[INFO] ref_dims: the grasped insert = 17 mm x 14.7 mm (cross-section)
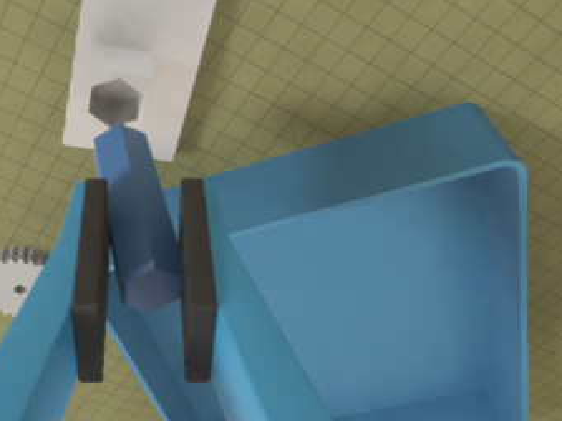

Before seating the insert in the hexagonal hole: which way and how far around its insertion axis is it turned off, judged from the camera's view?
counterclockwise 11°

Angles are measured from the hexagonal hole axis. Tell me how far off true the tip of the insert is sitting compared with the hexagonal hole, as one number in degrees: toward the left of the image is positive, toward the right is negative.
9°

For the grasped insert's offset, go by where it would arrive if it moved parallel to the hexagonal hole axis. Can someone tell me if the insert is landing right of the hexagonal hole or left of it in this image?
It's landing right of it.
